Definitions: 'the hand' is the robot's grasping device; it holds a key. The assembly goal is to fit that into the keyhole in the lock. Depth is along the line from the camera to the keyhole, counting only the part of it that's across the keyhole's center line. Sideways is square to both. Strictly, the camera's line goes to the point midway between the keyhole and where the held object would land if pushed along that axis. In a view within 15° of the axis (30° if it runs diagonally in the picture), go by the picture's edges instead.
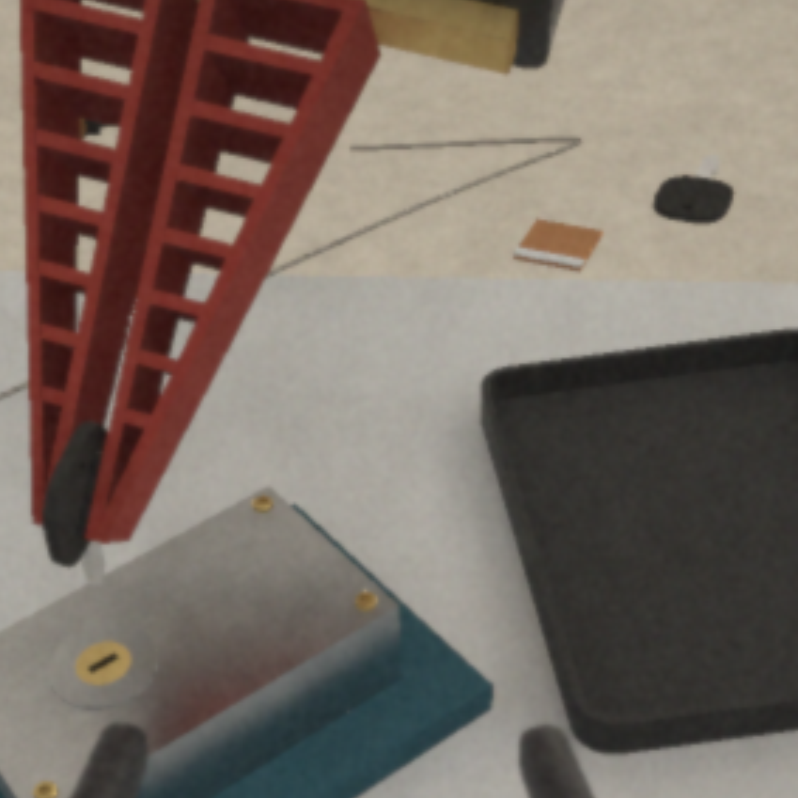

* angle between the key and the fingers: 51 deg
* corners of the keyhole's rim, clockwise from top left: [86, 667], [114, 652], [119, 658], [91, 674]
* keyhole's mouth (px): [103, 663]
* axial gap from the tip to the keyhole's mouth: 15.5 mm
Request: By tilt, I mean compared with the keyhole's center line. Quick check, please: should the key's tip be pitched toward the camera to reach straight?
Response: Yes
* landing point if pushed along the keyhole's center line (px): [111, 627]
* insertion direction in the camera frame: [0.08, 0.64, 0.77]
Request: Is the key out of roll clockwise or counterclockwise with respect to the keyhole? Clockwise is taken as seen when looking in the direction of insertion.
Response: counterclockwise
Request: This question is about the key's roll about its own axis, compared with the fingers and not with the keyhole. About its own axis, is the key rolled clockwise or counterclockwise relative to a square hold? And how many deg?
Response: Unclear from this view: probably between 4 deg clockwise and 26 deg counterclockwise. A closer look or another angle would help.
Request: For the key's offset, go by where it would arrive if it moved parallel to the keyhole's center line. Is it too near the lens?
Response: No
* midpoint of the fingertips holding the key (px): [82, 532]
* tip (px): [96, 582]
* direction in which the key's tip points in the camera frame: [-0.05, 0.50, 0.86]
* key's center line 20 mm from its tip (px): [86, 530]
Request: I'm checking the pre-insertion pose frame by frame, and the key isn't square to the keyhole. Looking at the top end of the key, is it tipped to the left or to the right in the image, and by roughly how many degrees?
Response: To the right, about 4°
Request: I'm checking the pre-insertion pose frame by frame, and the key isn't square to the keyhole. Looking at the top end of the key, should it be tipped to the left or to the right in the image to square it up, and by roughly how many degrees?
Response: To the left, about 4°
